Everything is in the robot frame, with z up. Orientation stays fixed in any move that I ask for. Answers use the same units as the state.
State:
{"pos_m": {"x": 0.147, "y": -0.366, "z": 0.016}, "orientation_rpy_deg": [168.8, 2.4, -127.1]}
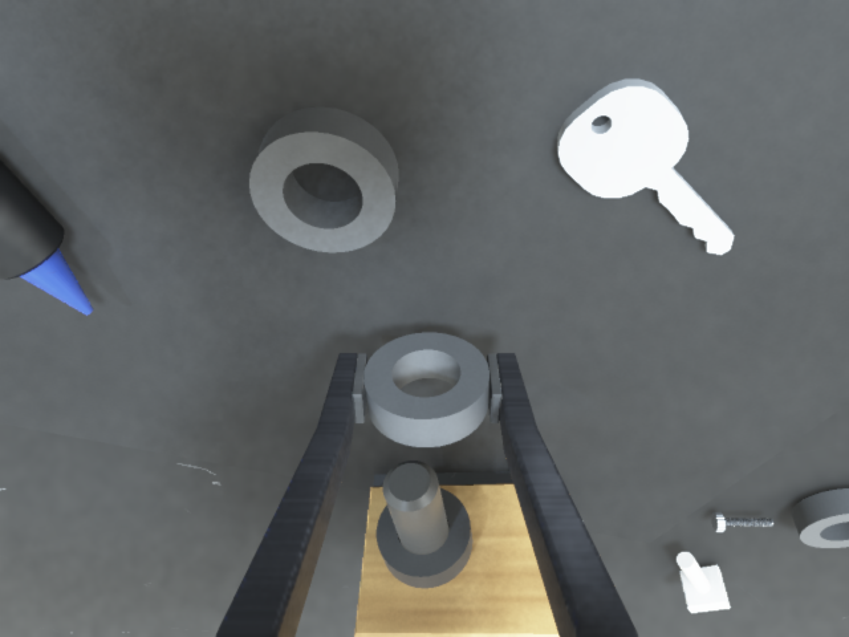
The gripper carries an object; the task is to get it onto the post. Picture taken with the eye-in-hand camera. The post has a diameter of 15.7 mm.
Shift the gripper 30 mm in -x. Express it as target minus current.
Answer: {"x": -0.030, "y": 0.000, "z": 0.000}
